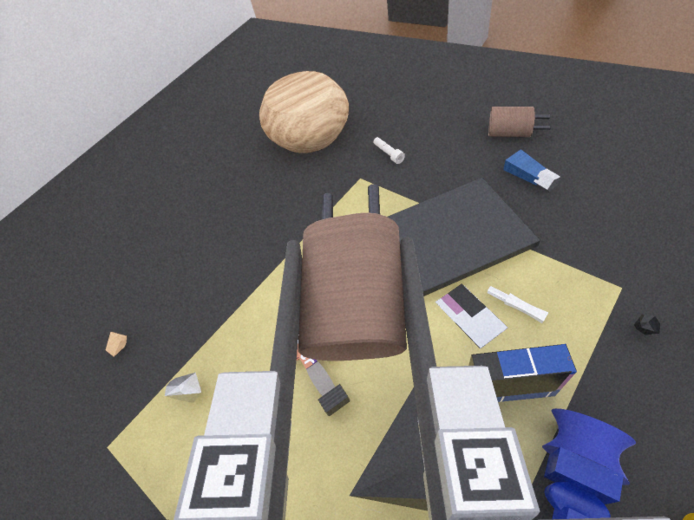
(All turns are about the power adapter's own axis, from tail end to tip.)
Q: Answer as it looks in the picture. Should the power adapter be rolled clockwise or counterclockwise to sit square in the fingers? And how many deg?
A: 17° clockwise
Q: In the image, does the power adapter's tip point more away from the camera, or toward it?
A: Away
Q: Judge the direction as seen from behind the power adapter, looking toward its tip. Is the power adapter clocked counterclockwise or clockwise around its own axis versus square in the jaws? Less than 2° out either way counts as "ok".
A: Counterclockwise
